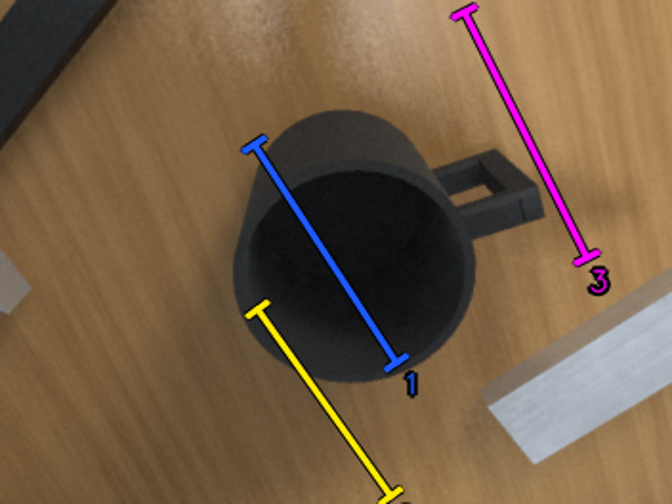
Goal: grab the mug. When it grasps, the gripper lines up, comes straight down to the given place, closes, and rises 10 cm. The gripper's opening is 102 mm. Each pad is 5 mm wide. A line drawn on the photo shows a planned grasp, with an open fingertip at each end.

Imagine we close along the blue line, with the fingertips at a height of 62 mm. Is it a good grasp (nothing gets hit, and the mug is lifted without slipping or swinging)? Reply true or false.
true
